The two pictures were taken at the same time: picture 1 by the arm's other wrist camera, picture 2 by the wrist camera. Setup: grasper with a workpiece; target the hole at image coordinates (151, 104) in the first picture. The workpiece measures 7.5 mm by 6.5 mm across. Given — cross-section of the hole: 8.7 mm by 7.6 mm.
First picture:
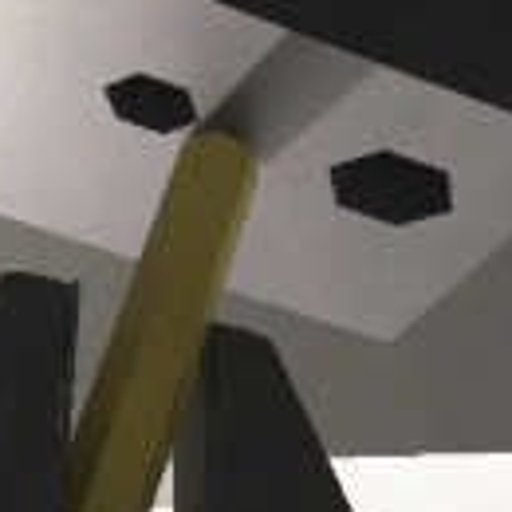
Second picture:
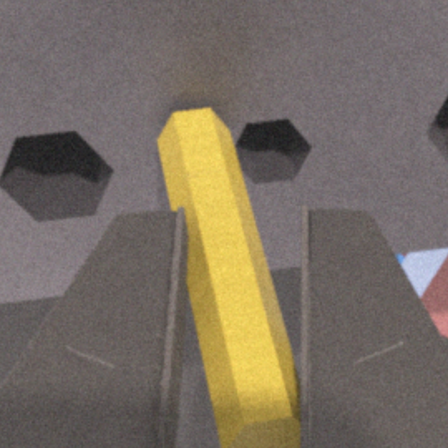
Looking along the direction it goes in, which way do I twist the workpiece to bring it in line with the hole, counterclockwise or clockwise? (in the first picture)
Twist it 4° counterclockwise.
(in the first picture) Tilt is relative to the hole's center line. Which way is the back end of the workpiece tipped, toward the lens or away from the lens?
Toward the lens
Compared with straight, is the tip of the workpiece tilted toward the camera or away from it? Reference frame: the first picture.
The tip is tilted 9° away from the camera.
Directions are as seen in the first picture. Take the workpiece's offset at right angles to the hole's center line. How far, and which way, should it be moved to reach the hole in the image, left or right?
7 mm left
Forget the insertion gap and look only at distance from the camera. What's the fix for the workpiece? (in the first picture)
Move it toward the camera.
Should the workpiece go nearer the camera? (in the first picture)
Yes
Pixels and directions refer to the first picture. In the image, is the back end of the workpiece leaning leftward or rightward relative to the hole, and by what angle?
Leftward, 5°
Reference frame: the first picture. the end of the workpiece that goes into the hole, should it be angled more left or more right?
left
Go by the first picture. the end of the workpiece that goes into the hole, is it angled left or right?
right
